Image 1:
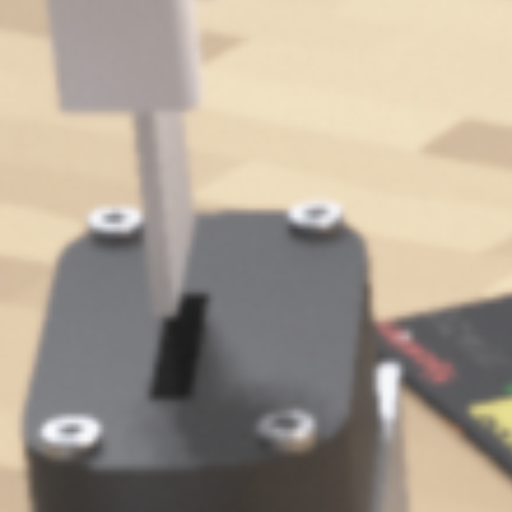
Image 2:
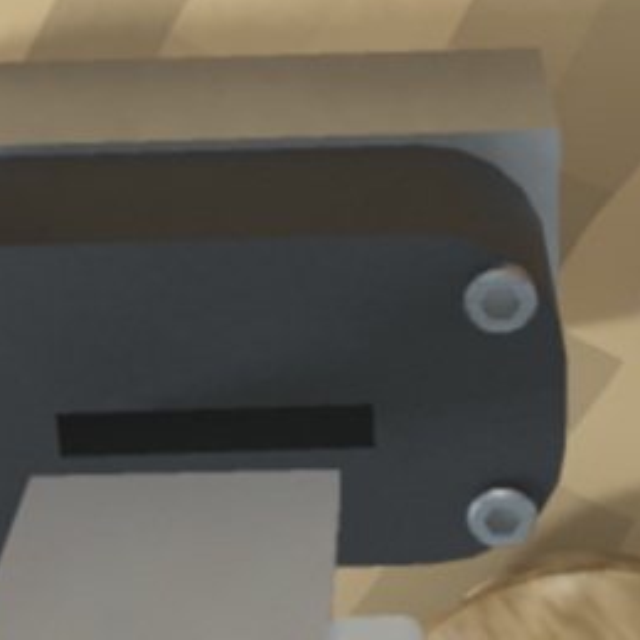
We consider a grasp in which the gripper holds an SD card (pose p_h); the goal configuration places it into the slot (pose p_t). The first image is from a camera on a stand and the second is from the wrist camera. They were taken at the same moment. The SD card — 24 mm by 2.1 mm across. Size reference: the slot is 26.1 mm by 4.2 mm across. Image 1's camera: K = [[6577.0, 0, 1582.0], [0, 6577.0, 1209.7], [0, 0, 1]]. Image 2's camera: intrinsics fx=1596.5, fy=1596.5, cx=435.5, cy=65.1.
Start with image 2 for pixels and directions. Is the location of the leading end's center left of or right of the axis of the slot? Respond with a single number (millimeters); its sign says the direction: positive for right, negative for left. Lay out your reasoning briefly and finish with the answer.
Leading end at (186, 483), slot at (216, 430)
Gap along the axis ≈ 7.4 mm
Pushed straight in, it lands at (197, 430)
Its miss has a component of 18.1 px left
Scale that way ≈ 12.15 px/mm
Offset = 18.1 / 12.15 = 1.5 mm
Answer: -1.5
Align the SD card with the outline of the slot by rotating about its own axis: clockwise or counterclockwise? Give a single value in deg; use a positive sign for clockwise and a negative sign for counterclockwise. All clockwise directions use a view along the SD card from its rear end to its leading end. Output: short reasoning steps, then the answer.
Across its leading end, its midline runs from (32, 486) to (339, 479)
Matched to the slot, that would run from (32, 487) to (339, 478)
So it's rolled about 1° clockwise
Answer: -1
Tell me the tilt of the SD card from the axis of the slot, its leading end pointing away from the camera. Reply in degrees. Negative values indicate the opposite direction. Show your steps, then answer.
If it were straight, the SD card would be seen about 35° from end-on
It's seen about 35° from end-on
Its rear end leans 35 - 35 = 0°
Answer: 0
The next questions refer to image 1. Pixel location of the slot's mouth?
(179, 345)
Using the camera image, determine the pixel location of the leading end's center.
(174, 270)
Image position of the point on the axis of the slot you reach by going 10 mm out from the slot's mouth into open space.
(169, 251)
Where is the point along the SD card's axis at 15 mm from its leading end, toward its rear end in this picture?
(159, 127)
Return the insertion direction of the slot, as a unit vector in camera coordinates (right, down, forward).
[-0.02, 0.86, 0.52]
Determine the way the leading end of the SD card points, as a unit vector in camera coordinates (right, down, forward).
[-0.02, 0.86, 0.52]
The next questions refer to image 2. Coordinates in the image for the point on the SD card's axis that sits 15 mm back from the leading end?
(159, 609)
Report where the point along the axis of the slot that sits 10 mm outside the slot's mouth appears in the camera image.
(202, 502)
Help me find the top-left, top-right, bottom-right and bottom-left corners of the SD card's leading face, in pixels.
(31, 474), (339, 468), (340, 491), (34, 497)
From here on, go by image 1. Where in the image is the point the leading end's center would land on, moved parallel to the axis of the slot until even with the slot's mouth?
(181, 339)
